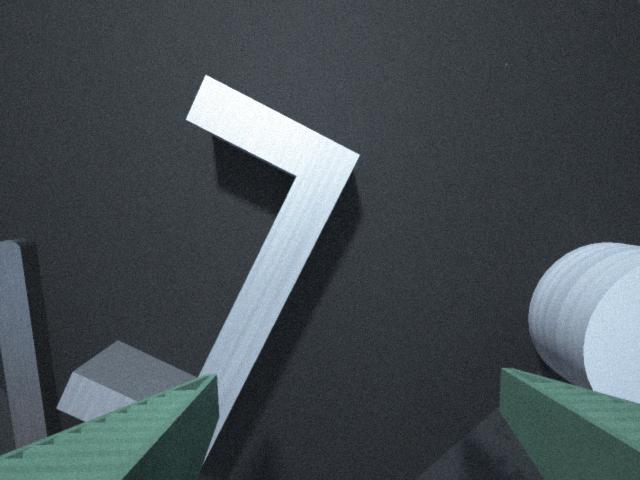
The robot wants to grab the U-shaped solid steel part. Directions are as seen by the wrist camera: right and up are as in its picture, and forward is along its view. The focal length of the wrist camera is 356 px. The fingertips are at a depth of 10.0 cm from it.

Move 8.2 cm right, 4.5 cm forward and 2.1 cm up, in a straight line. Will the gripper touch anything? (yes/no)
yes
